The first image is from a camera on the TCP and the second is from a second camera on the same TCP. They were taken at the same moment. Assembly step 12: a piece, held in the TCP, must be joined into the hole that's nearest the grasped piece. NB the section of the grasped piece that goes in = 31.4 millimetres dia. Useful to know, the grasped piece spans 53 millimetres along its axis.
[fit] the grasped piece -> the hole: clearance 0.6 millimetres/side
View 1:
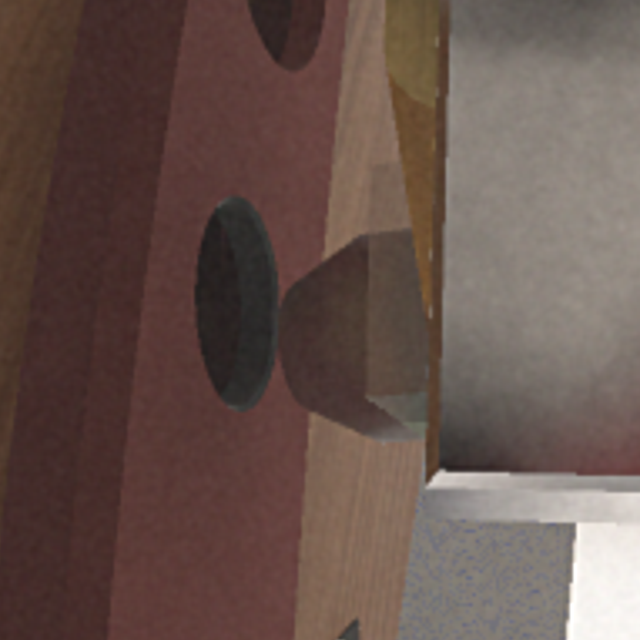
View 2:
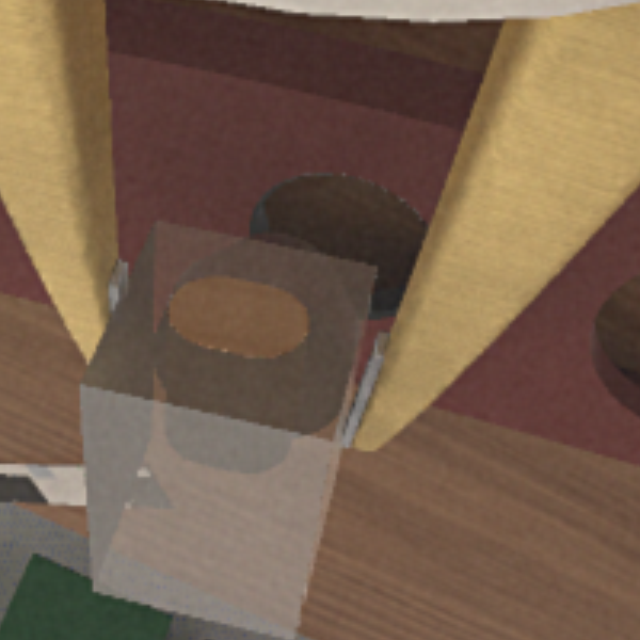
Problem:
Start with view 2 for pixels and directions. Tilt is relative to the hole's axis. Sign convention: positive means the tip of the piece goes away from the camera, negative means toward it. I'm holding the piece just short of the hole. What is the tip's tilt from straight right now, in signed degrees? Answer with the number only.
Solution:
5

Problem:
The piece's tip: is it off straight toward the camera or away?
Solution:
Away, by 5°.

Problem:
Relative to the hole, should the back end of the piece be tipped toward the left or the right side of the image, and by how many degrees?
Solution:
Toward the left side, 3 degrees

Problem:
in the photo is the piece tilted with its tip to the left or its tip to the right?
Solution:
left

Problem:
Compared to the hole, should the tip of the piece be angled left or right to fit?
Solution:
Right.

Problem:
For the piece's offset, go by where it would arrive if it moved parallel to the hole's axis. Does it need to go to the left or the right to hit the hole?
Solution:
right

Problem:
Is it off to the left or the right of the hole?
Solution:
left
